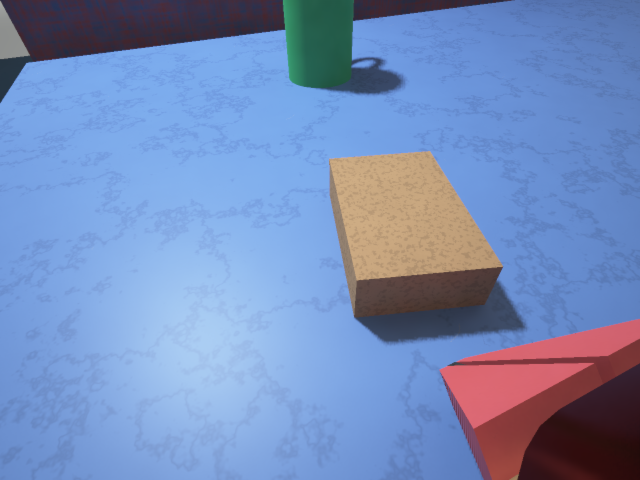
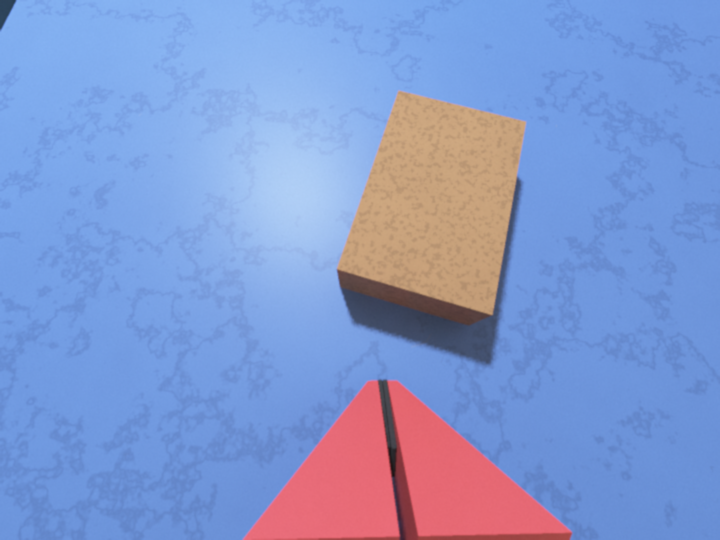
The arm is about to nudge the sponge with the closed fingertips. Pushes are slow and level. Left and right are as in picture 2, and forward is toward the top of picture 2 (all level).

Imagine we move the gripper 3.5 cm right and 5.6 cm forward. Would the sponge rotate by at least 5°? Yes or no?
Yes

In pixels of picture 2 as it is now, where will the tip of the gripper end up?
(460, 254)

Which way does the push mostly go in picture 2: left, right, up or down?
up
